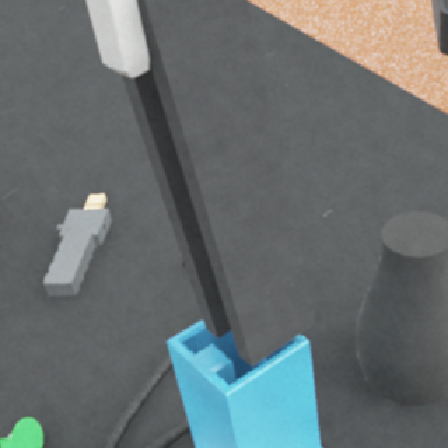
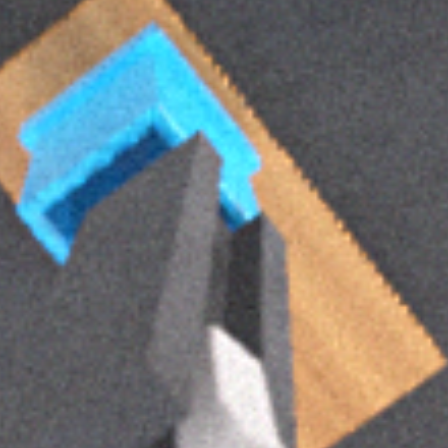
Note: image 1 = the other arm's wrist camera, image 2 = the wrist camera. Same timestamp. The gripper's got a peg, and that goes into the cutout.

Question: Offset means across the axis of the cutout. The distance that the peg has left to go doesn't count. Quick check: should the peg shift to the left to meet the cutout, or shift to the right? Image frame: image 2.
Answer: It should shift to the left.

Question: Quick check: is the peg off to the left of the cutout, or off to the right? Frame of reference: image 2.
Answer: It's off to the right.

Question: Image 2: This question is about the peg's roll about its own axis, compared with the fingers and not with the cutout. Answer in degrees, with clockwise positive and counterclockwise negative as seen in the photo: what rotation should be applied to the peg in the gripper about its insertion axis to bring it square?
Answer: -10.6°

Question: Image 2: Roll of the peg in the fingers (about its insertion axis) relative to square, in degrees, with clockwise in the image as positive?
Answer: 10.6°

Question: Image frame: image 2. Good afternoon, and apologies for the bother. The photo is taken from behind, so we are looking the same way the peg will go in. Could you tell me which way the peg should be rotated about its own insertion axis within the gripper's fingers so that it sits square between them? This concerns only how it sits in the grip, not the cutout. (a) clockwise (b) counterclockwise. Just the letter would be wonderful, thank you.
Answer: b

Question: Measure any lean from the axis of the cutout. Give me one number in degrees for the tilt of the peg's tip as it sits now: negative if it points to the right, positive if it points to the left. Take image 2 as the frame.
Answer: -4.6°

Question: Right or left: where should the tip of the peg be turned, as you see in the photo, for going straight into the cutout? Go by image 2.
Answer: left

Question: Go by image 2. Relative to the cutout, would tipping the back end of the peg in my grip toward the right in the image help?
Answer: Yes

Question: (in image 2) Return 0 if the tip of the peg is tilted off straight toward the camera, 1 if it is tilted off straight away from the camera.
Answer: 1
